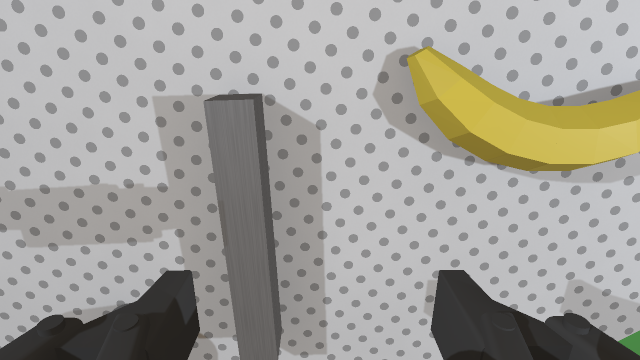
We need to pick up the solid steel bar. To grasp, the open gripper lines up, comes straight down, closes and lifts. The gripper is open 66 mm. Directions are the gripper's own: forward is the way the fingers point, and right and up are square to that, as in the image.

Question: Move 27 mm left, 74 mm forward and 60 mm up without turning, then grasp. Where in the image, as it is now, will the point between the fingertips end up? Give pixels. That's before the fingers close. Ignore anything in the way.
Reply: (251, 64)

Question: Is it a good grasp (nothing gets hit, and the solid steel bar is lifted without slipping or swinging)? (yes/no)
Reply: no

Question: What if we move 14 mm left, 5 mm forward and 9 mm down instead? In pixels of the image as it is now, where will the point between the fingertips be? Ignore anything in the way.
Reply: (268, 316)

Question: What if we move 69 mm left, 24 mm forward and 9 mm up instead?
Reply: (108, 233)
